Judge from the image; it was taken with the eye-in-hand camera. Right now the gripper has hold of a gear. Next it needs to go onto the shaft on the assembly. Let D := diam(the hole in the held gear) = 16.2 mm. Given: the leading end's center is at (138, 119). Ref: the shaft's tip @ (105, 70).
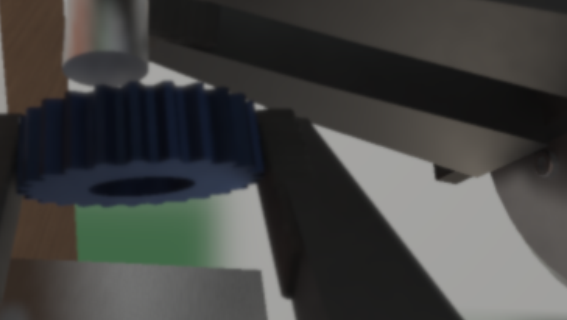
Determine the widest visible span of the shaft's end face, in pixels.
86
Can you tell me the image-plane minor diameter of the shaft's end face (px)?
37
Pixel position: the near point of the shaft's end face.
(104, 50)
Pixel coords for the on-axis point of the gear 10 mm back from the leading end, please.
(141, 186)
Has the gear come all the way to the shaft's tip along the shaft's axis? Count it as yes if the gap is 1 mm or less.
no
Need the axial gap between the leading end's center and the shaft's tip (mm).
6.7
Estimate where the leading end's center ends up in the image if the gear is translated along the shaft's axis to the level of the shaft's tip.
(138, 80)
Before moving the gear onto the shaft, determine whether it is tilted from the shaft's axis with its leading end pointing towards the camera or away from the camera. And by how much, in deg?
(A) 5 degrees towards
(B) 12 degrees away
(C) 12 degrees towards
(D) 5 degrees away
A
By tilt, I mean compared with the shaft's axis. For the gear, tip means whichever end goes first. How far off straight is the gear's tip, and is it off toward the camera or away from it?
5°, toward the camera
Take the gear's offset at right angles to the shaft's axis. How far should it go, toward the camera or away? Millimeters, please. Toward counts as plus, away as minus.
+3.8 mm
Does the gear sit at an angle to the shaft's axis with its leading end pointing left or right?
left
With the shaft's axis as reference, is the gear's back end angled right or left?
right
